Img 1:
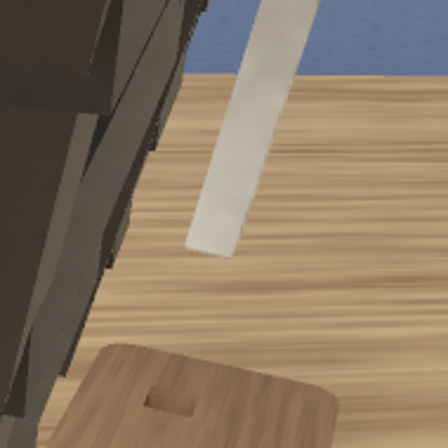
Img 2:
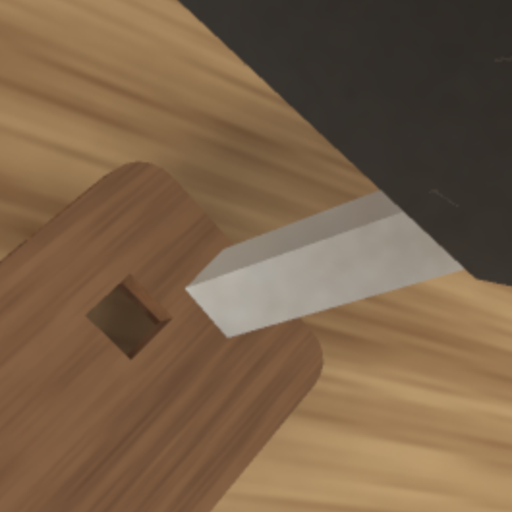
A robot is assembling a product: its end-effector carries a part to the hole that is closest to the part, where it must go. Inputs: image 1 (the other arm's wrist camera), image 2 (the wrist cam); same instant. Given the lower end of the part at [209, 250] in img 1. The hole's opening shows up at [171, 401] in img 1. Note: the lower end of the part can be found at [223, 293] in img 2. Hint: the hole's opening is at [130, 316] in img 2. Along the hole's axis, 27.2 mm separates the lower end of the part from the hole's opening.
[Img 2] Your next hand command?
Swing the part's rear end 10° toward the viewer, pivoting on its tip. Then push it straight in.

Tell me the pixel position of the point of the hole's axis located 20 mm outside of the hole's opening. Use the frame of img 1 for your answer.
[198, 291]

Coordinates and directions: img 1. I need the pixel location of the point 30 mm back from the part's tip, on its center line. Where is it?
[275, 47]

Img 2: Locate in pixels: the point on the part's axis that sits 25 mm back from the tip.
[377, 242]

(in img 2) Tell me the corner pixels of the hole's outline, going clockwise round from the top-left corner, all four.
[84, 315], [130, 273], [173, 317], [131, 360]

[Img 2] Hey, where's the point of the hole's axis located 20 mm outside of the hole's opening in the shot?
[197, 297]

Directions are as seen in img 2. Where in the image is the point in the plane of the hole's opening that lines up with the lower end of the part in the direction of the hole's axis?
[128, 320]

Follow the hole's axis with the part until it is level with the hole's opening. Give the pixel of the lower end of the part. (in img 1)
[172, 402]

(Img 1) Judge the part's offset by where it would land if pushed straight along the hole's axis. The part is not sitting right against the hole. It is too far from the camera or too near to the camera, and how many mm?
Too near to the camera, by 1 mm.

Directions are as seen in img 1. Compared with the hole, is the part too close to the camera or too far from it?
Too close

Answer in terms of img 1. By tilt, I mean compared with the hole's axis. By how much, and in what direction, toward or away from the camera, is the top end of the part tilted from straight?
10° away from the camera

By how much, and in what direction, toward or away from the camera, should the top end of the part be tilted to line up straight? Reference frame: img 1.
10° toward the camera
